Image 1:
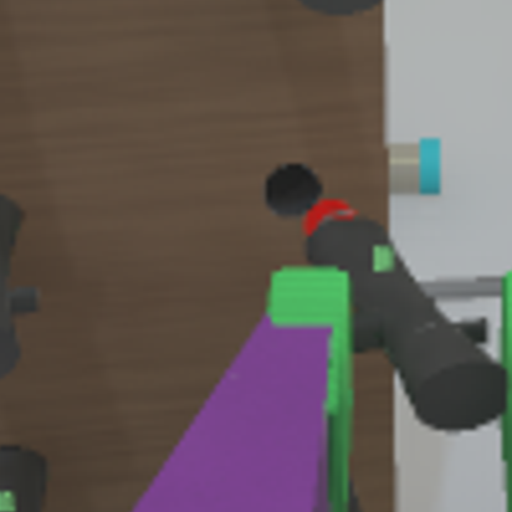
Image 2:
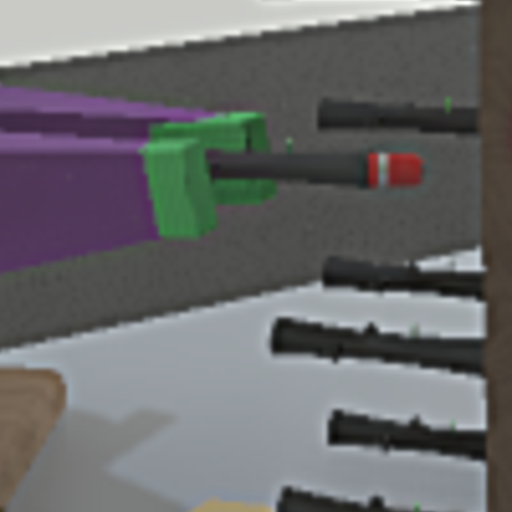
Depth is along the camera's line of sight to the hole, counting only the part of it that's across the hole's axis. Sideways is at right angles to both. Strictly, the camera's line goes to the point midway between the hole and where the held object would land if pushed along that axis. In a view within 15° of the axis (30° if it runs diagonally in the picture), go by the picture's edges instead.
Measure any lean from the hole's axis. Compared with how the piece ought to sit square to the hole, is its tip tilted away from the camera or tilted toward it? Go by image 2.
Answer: Away from the camera
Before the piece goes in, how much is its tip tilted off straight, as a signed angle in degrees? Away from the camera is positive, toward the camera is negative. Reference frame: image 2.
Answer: +4°
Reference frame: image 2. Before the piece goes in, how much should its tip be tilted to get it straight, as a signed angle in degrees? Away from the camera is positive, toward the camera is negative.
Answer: -4°
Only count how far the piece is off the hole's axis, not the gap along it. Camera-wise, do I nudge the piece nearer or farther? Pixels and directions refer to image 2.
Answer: farther
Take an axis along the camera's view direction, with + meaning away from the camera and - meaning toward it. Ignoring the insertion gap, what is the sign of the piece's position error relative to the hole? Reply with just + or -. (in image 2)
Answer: -
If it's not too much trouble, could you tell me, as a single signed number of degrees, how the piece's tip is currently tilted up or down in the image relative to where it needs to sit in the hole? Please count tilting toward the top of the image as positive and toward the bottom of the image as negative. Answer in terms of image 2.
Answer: +2°
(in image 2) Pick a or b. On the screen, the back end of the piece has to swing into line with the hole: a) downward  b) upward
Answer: b
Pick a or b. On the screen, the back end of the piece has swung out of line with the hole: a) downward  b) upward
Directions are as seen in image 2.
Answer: a
